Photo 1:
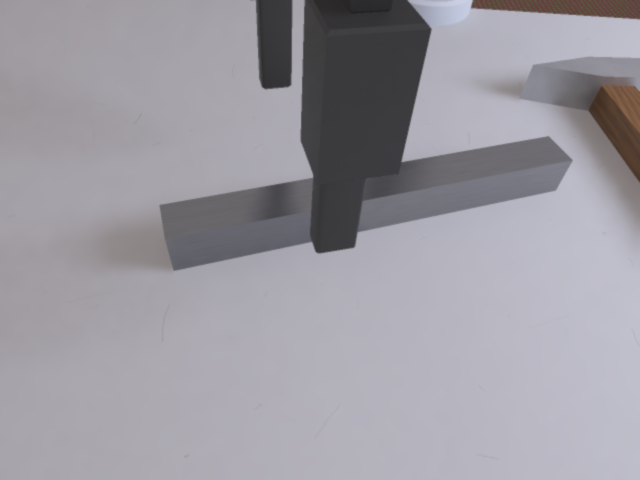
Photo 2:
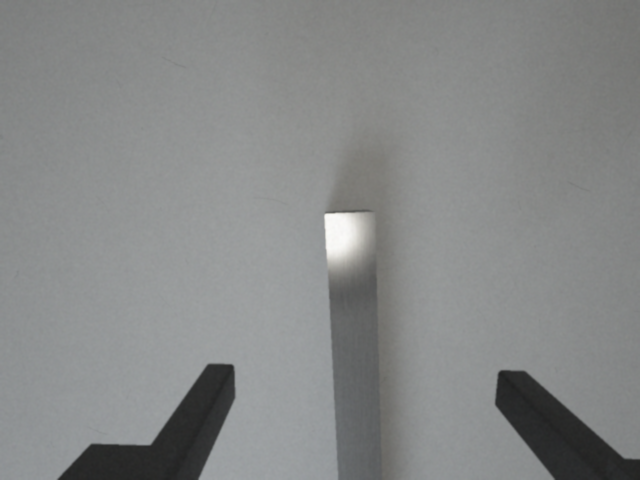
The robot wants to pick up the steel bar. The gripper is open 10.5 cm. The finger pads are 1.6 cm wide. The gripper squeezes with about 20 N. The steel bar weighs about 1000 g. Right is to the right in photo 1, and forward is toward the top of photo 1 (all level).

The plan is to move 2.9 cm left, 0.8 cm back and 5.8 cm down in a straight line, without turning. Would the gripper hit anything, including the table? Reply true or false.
true
